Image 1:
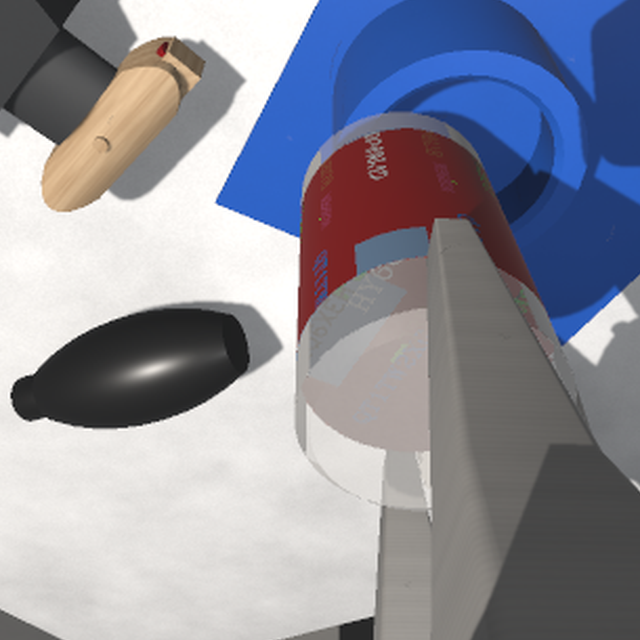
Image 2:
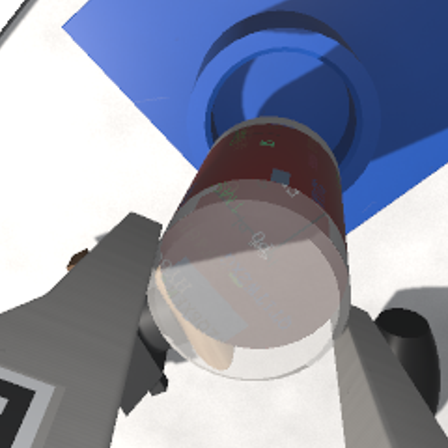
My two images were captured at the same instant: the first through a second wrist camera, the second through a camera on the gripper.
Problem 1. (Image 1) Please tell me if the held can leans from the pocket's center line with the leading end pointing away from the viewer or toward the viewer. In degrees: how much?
Away, 6 degrees
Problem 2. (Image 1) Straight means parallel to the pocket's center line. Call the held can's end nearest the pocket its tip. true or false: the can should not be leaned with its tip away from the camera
true
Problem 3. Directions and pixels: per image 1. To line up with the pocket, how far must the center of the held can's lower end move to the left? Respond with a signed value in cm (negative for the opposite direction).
-1.39
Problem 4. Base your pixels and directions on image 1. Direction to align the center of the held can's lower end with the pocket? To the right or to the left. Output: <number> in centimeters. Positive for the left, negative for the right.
-1.39
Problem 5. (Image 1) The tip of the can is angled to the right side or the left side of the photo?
It is angled to the left side.
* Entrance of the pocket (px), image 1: [459, 172]
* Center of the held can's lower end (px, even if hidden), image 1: [393, 195]
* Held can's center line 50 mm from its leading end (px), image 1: [424, 361]
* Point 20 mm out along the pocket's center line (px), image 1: [474, 231]
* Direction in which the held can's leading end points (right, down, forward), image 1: [-0.04, -0.58, 0.81]
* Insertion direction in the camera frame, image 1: [-0.02, -0.67, 0.74]
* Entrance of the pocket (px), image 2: [283, 126]
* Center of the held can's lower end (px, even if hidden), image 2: [271, 181]
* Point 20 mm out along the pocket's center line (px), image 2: [287, 152]
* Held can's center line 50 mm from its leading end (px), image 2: [253, 267]
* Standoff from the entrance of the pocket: 0.56 cm
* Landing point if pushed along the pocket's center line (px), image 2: [270, 173]
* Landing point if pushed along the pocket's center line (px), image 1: [391, 180]
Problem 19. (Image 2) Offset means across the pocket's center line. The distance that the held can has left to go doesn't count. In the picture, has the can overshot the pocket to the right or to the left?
It has overshot to the left.
